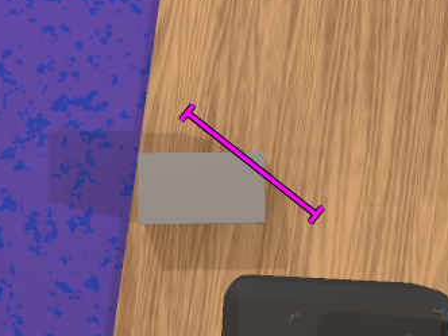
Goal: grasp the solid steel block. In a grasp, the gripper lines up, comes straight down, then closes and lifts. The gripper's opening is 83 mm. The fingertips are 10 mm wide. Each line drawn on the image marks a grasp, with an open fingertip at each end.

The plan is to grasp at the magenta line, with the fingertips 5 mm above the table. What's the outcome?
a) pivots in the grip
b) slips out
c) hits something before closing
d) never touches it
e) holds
b
